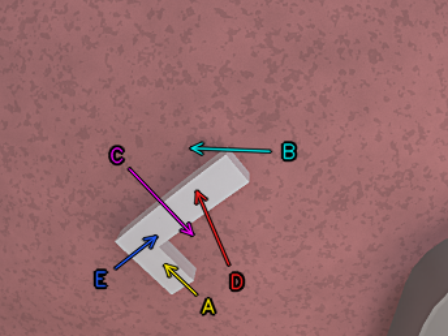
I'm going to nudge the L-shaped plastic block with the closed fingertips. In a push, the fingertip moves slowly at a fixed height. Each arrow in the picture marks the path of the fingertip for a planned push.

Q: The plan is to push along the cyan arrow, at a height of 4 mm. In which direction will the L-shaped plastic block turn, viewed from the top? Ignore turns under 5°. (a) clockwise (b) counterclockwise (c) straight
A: b

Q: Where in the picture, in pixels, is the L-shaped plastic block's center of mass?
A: (175, 224)

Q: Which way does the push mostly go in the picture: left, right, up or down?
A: left
